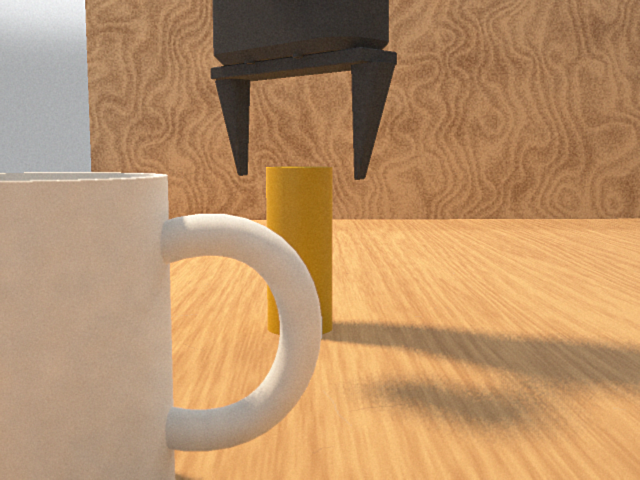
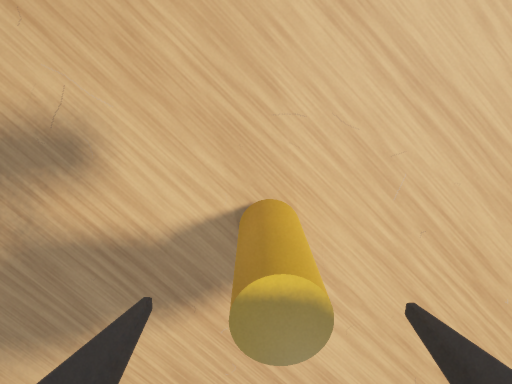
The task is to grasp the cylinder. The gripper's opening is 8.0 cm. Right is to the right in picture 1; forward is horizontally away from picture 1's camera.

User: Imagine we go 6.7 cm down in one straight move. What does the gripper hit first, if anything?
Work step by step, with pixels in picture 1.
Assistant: Path of the gripper's tip: (296, 177) to (297, 315)
Height above the table: 7.5 cm to 0.7 cm
After 4.5 cm, the body of the gripper hits the cylinder at (317, 168).
Answer: The cylinder
